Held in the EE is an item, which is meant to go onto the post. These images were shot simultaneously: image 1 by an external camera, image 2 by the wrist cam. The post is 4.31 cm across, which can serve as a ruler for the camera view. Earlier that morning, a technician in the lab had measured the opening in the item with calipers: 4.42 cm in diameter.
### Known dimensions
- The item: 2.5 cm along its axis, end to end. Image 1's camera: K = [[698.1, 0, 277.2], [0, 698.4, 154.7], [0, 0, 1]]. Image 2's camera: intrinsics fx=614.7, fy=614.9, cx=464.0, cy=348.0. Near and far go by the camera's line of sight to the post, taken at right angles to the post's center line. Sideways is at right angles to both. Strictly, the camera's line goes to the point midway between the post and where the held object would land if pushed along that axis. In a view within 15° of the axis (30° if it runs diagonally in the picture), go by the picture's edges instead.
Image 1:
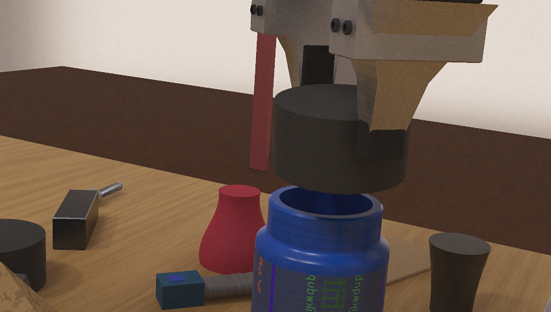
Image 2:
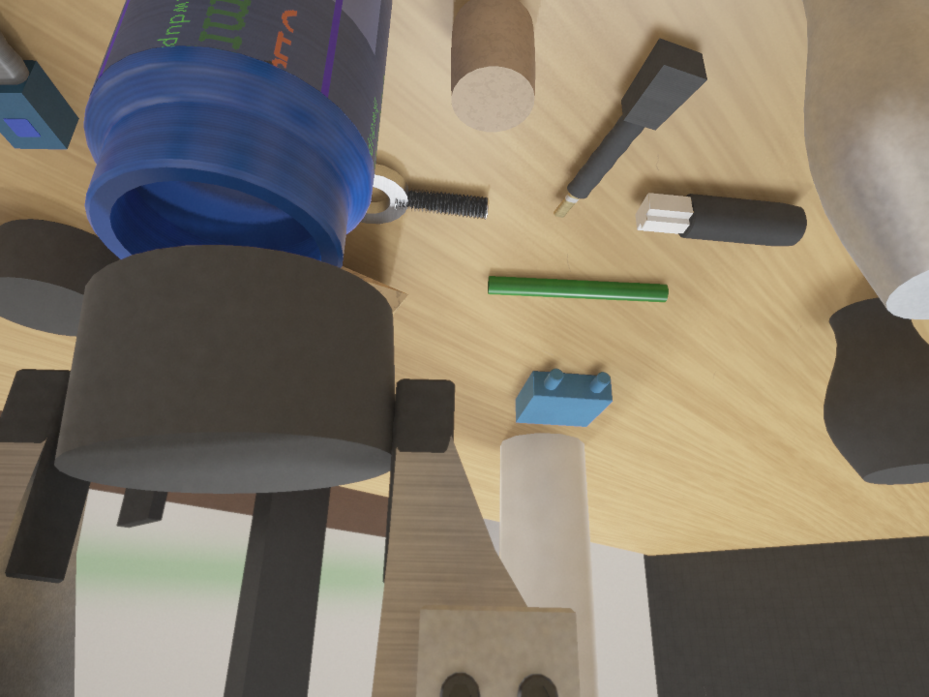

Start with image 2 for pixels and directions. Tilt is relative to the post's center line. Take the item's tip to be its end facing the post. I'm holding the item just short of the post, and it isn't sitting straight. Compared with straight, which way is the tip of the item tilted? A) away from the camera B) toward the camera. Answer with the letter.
B
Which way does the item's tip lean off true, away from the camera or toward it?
Toward
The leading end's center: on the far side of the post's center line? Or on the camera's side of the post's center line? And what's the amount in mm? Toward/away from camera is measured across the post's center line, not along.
Camera's side, 3 mm
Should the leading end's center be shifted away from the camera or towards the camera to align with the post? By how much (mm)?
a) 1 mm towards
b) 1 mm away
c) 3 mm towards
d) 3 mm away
d
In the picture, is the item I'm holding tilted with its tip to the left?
Yes
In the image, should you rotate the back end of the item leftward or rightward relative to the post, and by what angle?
Leftward, 6°
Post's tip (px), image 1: (325, 200)
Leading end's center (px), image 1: (338, 168)
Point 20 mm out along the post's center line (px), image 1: (330, 148)
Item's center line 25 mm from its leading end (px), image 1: (343, 101)
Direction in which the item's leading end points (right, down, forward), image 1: [-0.03, 0.94, 0.34]
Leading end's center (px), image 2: (249, 317)
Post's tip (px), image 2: (220, 247)
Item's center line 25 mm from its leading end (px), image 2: (240, 466)
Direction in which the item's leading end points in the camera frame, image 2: [-0.06, -0.93, 0.36]
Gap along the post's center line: 14 mm
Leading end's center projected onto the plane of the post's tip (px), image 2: (263, 247)
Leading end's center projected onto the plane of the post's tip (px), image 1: (335, 206)
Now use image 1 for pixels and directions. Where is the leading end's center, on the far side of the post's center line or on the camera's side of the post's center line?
Camera's side
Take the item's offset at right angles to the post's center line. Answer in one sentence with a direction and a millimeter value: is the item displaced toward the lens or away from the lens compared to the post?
It is displaced 7 mm toward the lens.
